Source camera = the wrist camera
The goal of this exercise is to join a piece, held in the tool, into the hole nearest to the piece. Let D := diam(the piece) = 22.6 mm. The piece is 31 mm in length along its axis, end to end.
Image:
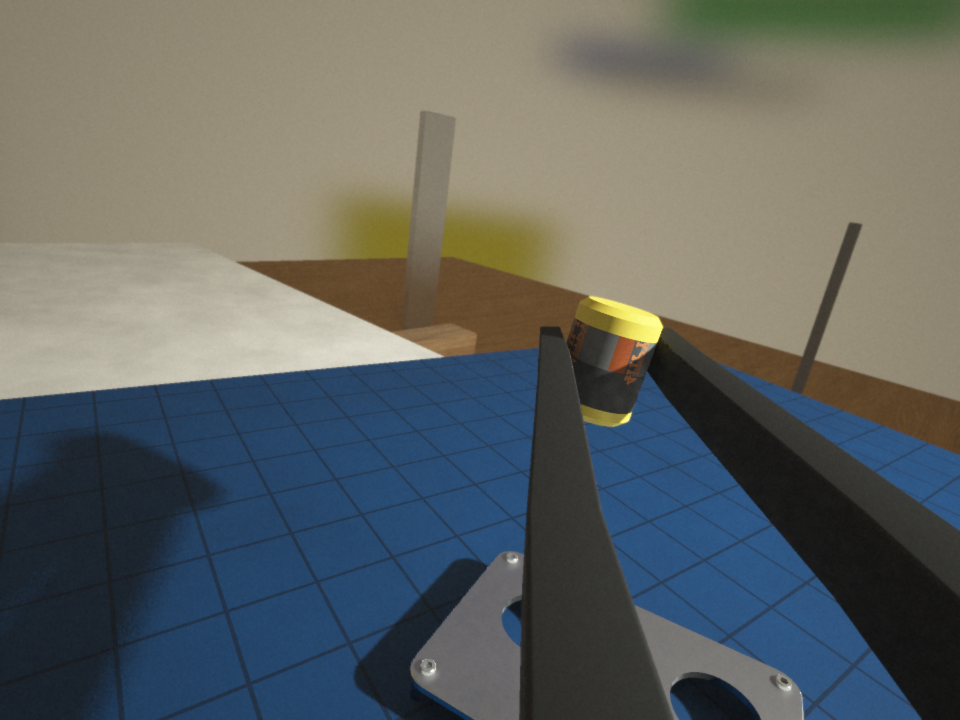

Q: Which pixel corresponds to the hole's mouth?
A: [540, 622]

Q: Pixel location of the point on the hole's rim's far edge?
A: [546, 596]

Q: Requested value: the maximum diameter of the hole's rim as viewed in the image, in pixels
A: 81 px

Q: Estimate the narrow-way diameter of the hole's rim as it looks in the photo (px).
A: 58 px

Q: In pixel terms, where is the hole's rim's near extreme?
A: [533, 653]

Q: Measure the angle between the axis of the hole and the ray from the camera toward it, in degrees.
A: 47 degrees

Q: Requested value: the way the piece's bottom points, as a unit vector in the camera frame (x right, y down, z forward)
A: [-0.26, 0.93, 0.25]

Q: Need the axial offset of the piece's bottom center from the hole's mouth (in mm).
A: 75.2 mm

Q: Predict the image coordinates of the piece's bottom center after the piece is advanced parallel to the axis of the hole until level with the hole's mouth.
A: [541, 621]

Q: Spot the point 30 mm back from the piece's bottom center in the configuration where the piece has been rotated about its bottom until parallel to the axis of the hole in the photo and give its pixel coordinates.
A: [609, 308]

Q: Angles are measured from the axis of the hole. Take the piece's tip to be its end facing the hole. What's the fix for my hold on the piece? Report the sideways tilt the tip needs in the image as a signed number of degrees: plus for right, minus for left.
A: 6°

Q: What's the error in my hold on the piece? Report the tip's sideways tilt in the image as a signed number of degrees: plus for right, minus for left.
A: -6°

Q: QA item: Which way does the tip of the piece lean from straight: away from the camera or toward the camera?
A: The tip leans 6° toward the camera.

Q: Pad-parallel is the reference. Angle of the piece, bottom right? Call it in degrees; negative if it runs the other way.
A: -14

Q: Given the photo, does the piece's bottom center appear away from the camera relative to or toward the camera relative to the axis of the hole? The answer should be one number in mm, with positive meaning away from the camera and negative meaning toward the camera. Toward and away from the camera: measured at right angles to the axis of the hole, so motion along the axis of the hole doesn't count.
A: 0.9

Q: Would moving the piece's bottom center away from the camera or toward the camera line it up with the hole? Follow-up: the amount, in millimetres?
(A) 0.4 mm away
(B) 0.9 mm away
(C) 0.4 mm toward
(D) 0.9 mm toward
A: D
